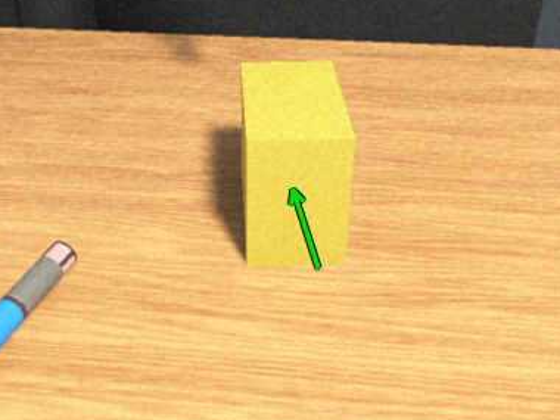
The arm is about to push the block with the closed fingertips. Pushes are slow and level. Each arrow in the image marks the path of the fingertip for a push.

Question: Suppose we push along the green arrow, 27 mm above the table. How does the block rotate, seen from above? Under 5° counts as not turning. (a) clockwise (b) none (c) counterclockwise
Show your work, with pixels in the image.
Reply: The push goes from [317, 267] to [293, 190].
In the image, it goes mostly up.
The center of mass is at [291, 159]. Projected to the push's height, it's at [290, 180].
The push's line passes through the center of mass.
Pushing up, through the center of mass, slides it with almost no turn.
Answer: b
